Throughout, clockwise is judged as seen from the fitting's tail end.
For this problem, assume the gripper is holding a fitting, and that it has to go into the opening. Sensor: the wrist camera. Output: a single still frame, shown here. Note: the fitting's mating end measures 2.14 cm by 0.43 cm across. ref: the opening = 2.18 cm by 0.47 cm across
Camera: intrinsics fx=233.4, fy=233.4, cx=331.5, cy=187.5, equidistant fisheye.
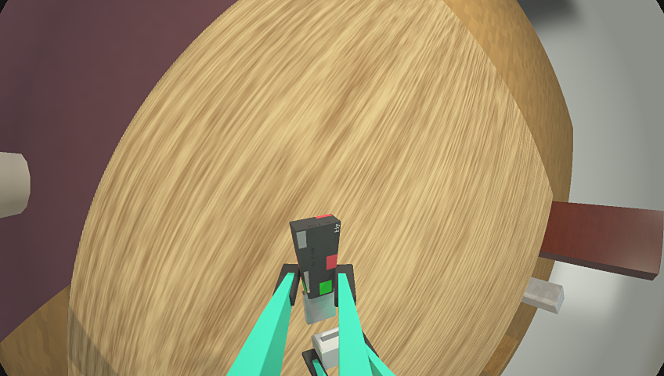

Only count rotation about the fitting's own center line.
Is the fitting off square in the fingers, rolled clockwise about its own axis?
No

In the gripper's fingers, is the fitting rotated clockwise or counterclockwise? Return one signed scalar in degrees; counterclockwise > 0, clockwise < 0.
27
